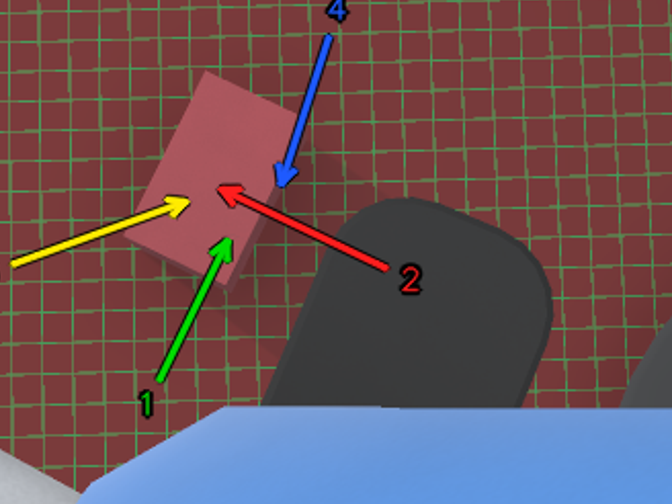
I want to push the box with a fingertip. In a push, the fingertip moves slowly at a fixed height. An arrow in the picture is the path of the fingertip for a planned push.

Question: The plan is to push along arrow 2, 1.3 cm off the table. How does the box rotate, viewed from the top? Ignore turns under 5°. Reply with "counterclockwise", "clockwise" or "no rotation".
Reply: no rotation
